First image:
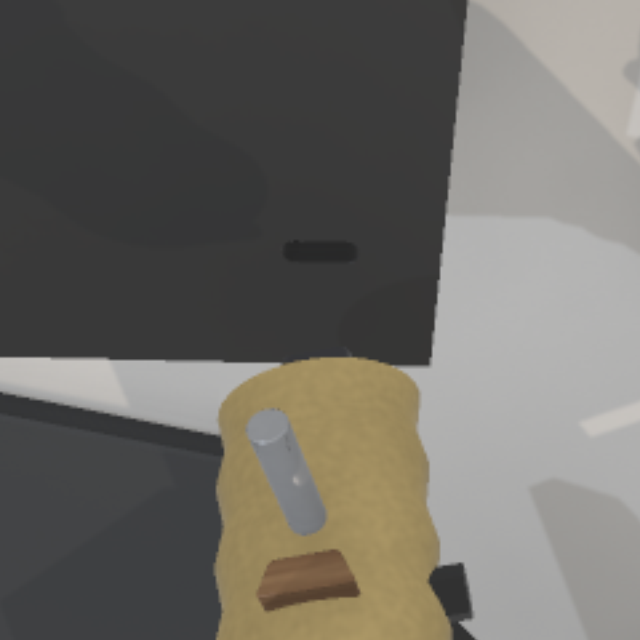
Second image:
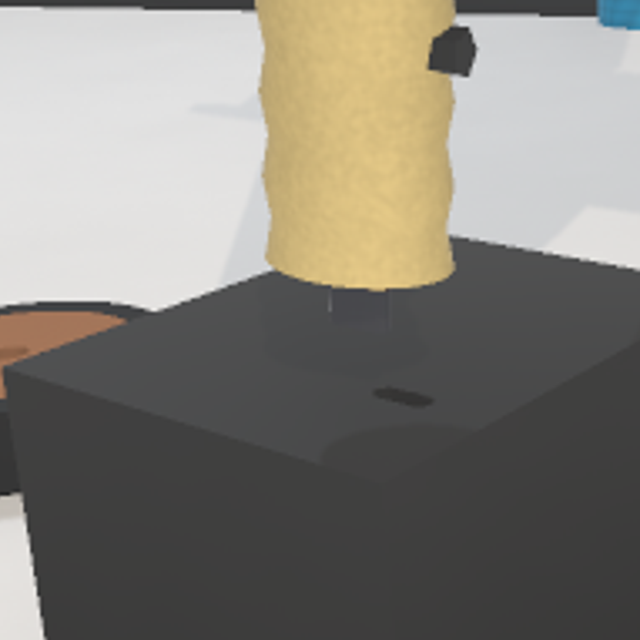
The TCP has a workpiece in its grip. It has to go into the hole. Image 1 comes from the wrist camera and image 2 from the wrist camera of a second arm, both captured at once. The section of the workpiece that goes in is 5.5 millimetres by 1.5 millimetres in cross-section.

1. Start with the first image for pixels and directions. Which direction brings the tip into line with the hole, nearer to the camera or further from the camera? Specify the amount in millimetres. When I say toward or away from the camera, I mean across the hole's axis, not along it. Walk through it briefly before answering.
The first image: tip at (315, 356), hole at (320, 252)
The second image: tip at (360, 325), hole at (403, 396)
Let g be the gap along the axis, d the offset away from the first image's camera, and s the offset to the right in the first image
s ≈ 0.1 mm
In the first image it looks 8.2 mm out along the axis: 0.67 g + 0.75 d = 8.2
In the second image it looks 5.9 mm out along the axis: 0.93 g - 0.27 d - 0.27 s = 5.9
Solving: g = 7.6 mm, d = 4.2 mm
Answer: nearer, 4.2 mm

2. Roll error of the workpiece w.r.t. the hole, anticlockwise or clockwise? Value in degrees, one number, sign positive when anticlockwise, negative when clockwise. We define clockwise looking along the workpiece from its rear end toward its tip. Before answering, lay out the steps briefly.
Across its tip, its midline runs from (282, 363) to (349, 350)
Matched to the hole, that would run from (281, 358) to (350, 355)
So it's rolled about 13° anticlockwise
Answer: 13

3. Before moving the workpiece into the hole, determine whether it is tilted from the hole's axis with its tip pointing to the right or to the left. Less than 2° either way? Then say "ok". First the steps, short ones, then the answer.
Tip at (315, 356)
20 mm back along its center line: (328, 573)
If it were straight, that would be at (305, 574)
The difference has a component of 23.0 px to the right
At about 14.86 px/mm, that's 23.0 / 14.86 = 1.5 mm
Its rear end leans asin(1.5 / 20) = 4° that way, so its tip points to the left
Answer: left
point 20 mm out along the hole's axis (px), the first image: (310, 446)
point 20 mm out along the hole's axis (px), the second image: (386, 164)
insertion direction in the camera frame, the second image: [0.02, 0.95, 0.30]
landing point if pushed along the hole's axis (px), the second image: (367, 413)
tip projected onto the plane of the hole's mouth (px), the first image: (319, 290)

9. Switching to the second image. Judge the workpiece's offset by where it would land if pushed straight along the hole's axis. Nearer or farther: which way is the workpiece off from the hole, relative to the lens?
Nearer

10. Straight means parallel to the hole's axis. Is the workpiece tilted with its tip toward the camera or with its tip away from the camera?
It's tilted 3° with its tip away from the camera.

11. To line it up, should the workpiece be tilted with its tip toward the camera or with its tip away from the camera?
Tilt it 3° with its tip toward the camera.
